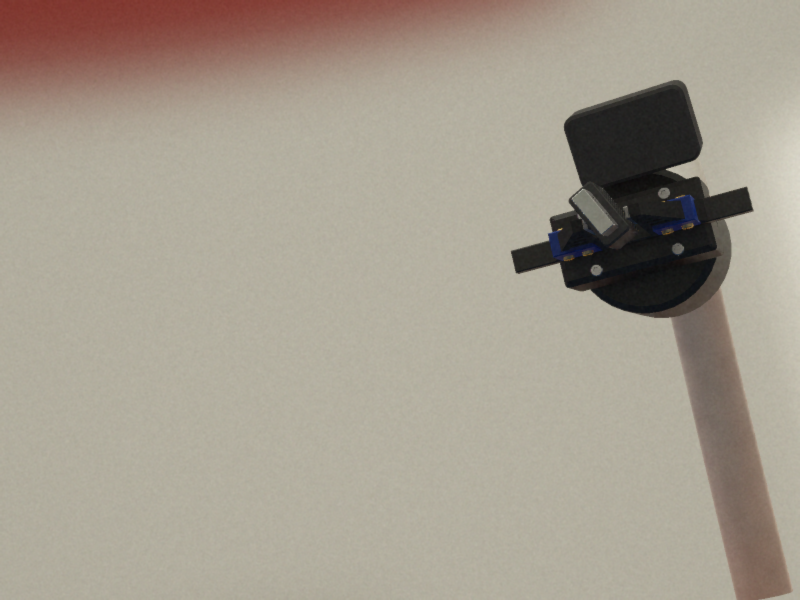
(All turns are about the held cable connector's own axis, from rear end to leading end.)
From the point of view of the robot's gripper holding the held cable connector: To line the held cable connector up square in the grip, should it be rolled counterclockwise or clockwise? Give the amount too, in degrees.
counterclockwise, 26 degrees
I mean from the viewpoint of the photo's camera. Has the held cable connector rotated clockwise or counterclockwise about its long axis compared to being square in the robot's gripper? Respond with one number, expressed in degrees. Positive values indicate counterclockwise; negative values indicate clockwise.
+26
